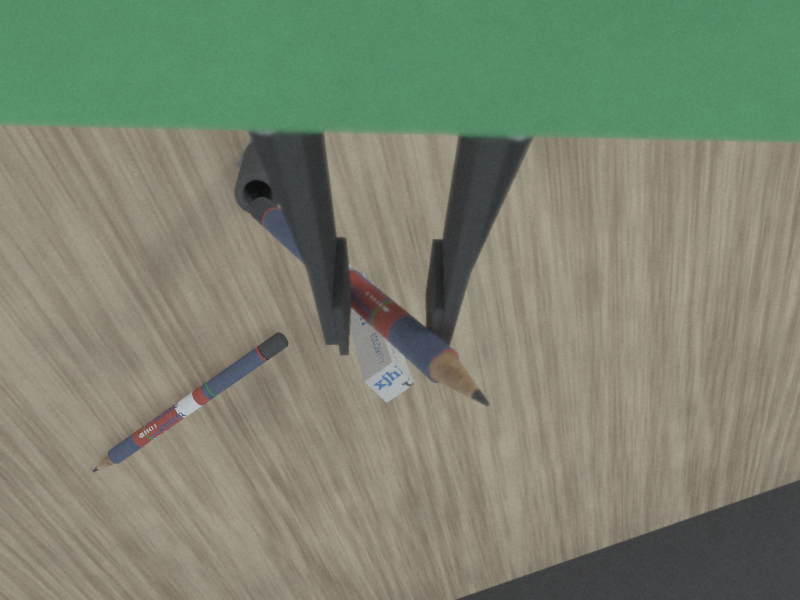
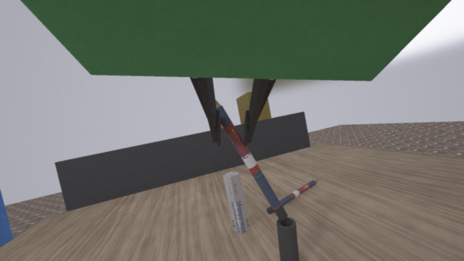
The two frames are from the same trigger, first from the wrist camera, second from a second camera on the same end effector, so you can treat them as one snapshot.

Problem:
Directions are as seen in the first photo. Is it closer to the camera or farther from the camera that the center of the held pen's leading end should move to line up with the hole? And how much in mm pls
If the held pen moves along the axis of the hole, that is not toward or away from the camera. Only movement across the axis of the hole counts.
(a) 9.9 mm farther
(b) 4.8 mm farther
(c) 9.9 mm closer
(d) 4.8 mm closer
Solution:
d

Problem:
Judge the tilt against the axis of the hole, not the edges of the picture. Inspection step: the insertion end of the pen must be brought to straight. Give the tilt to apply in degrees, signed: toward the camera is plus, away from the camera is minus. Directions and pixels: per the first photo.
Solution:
7°

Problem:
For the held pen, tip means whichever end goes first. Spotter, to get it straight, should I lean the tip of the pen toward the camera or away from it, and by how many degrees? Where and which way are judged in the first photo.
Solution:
Toward the camera, 7°

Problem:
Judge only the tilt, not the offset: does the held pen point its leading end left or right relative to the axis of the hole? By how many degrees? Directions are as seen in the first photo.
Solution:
left, 23 degrees

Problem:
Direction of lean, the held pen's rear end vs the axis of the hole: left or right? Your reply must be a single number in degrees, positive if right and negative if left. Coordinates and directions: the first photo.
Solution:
23
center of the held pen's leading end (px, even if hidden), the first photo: (260, 208)
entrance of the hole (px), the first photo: (257, 194)
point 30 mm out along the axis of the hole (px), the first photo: (252, 224)
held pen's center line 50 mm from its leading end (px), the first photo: (314, 254)
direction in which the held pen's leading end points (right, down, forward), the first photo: [-0.53, -0.43, 0.73]
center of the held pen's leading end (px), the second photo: (283, 217)
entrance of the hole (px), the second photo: (286, 222)
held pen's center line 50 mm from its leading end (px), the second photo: (258, 175)
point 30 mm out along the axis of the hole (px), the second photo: (283, 192)
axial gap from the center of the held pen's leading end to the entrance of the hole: 1.7 mm
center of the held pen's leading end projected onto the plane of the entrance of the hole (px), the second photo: (283, 219)
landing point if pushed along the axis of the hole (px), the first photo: (260, 206)

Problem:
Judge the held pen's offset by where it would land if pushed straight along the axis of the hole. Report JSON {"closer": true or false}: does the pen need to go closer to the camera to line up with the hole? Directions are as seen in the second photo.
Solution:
{"closer": true}

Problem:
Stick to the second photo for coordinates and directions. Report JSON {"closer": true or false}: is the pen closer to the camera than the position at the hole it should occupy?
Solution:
{"closer": false}

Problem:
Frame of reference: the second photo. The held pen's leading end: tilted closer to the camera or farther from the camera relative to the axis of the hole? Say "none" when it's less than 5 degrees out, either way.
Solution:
farther

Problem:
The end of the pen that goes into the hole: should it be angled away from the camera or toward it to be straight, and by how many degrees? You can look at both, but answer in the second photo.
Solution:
Toward the camera, 6°
